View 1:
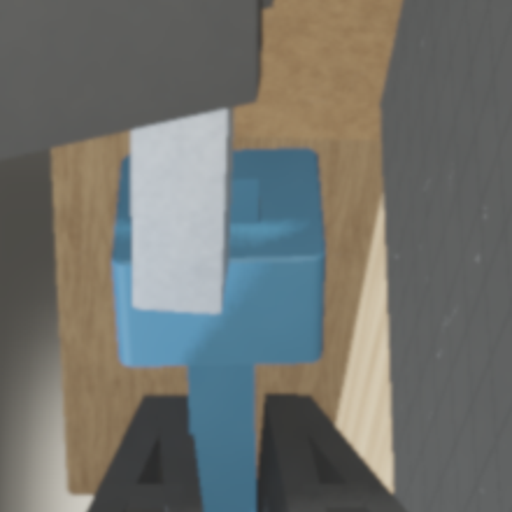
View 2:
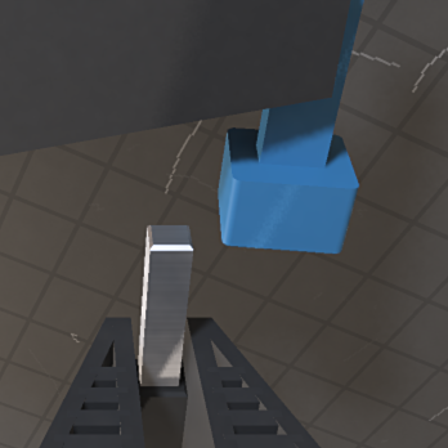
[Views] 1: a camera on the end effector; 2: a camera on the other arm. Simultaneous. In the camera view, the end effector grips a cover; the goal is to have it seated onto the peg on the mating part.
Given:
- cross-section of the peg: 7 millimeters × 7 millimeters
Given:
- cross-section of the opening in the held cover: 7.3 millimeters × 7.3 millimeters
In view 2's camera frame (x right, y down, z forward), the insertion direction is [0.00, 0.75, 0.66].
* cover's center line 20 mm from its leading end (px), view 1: (222, 374)
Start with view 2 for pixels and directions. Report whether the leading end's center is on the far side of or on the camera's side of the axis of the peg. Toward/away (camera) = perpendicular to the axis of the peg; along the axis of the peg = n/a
far side
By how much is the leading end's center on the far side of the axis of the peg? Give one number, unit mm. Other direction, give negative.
5
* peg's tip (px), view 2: (170, 235)
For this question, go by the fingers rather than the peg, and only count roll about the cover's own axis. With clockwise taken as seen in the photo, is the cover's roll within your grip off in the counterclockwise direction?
Yes
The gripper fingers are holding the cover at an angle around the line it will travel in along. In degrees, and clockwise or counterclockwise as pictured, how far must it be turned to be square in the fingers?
4 degrees, clockwise
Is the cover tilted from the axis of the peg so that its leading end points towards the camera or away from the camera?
towards
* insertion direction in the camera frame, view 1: [-0.04, -0.76, -0.65]
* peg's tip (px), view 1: (181, 290)
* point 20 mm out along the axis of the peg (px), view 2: (179, 121)
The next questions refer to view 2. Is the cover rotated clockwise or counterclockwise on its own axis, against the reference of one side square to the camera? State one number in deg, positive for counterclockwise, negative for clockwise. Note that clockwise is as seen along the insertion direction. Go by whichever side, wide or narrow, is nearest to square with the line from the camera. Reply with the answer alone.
11
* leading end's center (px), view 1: (218, 201)
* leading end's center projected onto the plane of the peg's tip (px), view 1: (219, 183)
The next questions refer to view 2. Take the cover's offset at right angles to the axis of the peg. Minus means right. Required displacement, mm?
17 mm
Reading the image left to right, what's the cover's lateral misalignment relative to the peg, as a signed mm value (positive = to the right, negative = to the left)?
+17 mm
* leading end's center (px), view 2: (276, 220)
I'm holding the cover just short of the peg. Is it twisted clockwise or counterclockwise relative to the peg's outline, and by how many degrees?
Clockwise, 5 degrees.
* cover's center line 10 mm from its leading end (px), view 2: (288, 164)
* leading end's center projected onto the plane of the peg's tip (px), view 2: (274, 230)
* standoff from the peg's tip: 2 mm
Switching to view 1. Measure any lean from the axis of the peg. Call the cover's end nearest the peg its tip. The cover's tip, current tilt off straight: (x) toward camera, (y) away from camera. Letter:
x
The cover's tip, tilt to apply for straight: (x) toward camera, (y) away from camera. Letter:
y
